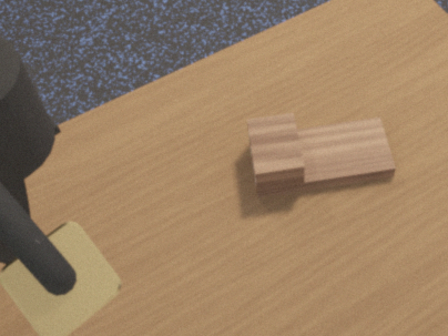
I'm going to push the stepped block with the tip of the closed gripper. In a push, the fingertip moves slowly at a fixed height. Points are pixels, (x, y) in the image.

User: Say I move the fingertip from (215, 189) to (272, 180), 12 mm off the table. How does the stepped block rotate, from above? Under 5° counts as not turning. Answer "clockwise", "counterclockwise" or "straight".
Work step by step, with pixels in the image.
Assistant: In the image, it goes mostly right.
The center of mass is at (303, 154).
The push's line passes below the center of mass.
Pushing right, below the center of mass, turns it counterclockwise.
Answer: counterclockwise
